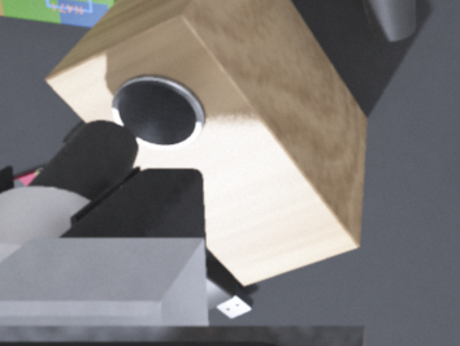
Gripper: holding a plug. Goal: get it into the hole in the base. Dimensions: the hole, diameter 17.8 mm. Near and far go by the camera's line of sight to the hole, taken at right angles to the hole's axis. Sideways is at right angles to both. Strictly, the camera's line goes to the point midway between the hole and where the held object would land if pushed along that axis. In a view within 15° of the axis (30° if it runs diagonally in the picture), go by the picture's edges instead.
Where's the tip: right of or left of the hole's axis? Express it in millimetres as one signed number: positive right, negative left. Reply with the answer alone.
-6.0

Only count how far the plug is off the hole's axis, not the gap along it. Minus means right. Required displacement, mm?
-6.0 mm

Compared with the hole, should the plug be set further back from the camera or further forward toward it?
Further forward

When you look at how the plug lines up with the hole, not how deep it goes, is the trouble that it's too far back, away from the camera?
Yes

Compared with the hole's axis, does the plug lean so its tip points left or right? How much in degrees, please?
Left, 1°

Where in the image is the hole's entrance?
(157, 116)

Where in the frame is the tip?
(108, 143)

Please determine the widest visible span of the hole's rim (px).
82 px

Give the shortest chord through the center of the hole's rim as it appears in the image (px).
59 px

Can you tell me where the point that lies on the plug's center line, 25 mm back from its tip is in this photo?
(53, 235)

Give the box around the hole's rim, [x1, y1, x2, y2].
[117, 84, 197, 146]

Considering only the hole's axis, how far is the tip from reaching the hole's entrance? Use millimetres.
8.4 mm

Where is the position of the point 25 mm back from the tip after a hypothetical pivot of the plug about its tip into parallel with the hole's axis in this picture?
(49, 235)

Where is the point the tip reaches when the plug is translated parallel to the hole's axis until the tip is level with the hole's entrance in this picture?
(123, 119)
